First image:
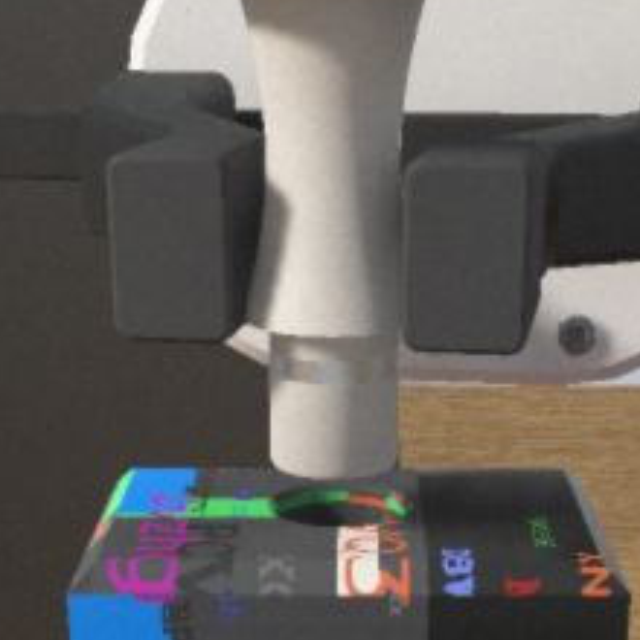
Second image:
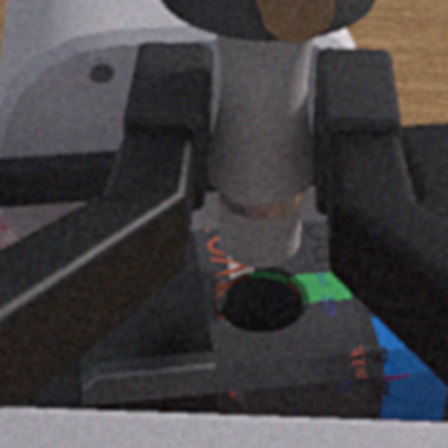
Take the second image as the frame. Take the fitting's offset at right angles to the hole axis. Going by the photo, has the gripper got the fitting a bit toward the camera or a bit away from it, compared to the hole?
A bit away from the camera, 5 mm.
